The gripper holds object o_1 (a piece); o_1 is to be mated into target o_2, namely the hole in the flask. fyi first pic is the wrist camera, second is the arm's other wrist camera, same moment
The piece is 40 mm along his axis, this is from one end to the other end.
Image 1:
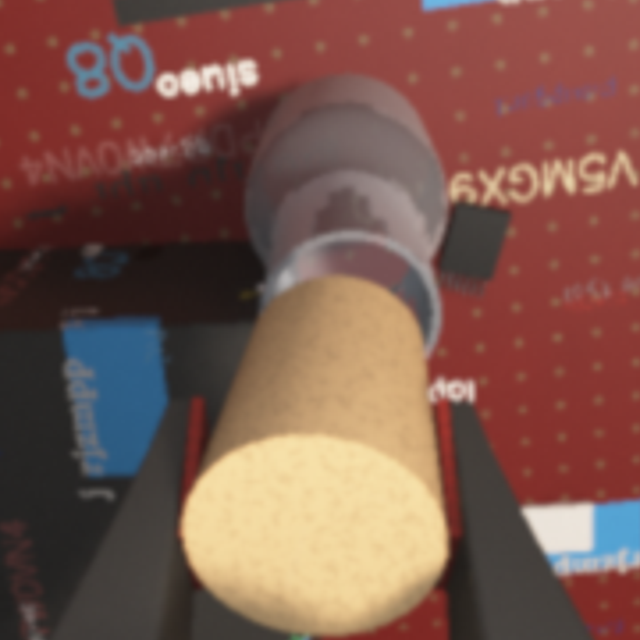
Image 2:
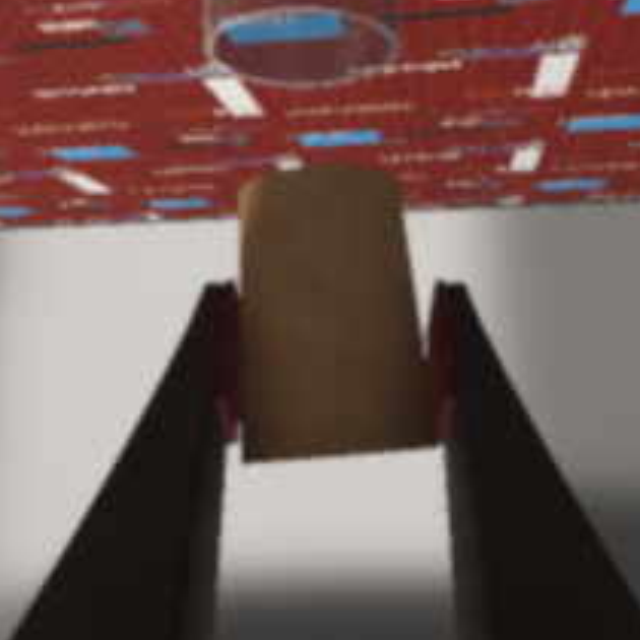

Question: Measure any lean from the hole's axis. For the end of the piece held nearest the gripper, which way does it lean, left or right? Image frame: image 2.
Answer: right
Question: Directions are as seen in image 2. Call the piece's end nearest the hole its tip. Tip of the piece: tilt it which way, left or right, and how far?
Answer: 4° to the right
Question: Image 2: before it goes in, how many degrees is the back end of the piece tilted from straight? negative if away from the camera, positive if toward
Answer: +6°
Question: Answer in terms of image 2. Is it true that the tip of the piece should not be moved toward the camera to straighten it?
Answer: No
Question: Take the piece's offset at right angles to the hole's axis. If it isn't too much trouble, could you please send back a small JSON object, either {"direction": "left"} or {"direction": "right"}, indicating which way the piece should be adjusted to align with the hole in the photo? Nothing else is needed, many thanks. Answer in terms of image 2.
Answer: {"direction": "left"}
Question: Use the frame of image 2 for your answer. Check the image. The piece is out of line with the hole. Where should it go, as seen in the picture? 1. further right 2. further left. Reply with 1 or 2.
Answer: 2
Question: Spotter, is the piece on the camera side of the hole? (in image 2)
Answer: No
